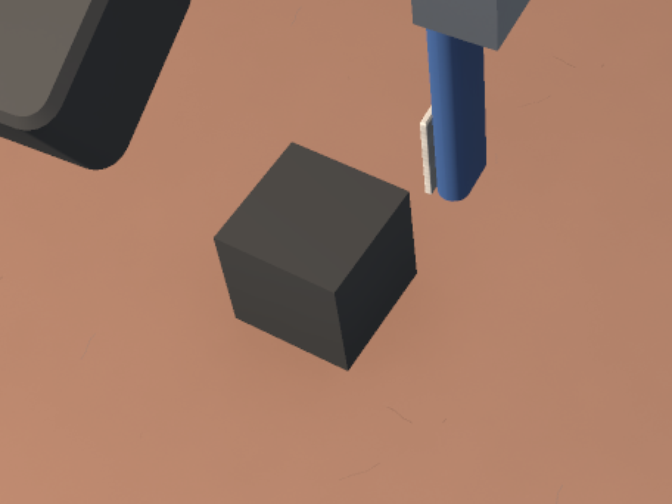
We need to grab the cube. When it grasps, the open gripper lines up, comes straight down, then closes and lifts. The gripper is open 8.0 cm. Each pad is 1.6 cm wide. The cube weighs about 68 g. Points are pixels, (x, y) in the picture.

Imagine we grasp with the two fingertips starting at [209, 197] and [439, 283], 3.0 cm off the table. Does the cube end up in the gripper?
Yes.
